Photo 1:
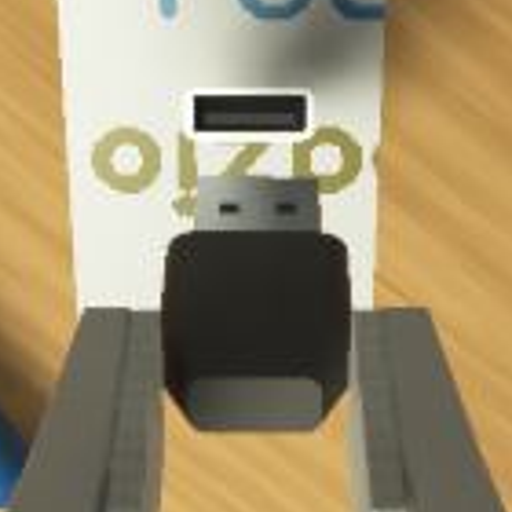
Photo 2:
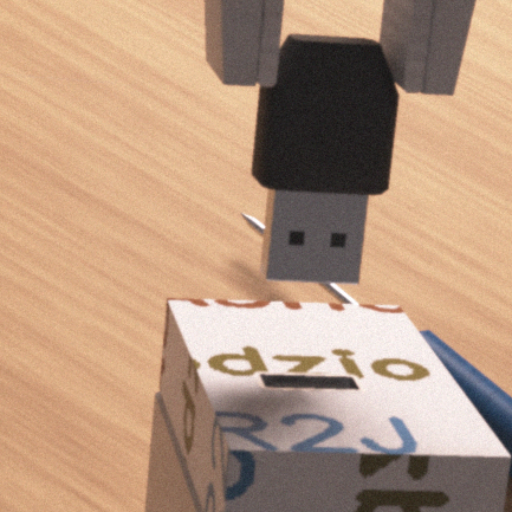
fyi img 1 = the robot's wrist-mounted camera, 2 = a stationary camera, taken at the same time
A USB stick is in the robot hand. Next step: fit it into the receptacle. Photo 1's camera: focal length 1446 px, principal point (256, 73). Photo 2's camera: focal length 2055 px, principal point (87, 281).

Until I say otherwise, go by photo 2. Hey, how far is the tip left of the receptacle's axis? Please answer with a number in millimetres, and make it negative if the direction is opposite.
1
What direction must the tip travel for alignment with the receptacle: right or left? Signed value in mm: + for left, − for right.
-1
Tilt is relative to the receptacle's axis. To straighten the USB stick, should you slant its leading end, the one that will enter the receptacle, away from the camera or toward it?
away
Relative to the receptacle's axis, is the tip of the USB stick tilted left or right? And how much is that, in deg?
0°
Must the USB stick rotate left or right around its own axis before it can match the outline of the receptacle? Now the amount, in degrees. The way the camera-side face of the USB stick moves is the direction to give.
0°
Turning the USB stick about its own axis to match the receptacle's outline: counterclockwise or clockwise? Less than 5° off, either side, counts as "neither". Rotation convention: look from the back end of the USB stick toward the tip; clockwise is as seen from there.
neither
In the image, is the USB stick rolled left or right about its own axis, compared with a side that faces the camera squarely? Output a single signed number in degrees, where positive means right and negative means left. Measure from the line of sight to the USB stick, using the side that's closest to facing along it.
13
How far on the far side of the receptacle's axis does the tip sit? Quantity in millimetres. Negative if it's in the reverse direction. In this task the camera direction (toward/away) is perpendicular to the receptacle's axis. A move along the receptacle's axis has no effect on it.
2
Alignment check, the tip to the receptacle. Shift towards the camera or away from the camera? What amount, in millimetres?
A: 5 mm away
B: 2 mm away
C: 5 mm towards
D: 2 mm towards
D
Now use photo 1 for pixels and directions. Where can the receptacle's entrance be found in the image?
(249, 114)
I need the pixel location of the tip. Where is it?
(258, 194)
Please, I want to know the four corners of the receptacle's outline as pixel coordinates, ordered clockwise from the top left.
(191, 94), (306, 94), (306, 133), (191, 133)
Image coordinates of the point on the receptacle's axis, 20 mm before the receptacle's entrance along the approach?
(248, 212)
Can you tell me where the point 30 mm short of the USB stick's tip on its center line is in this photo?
(254, 403)
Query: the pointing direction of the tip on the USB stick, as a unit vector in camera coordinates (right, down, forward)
[0.01, -0.49, 0.87]
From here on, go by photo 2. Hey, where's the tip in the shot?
(309, 278)
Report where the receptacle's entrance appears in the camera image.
(309, 382)
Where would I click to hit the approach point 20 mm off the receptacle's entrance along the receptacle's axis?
(325, 232)
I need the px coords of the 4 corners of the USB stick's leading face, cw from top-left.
(259, 271), (351, 276), (359, 285), (265, 281)
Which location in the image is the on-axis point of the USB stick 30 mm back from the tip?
(334, 42)
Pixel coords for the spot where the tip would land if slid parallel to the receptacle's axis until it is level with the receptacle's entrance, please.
(298, 376)
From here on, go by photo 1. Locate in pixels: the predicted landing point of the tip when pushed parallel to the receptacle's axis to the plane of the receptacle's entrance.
(258, 130)
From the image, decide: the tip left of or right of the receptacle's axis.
right
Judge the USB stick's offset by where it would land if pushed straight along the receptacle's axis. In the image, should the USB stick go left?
Yes
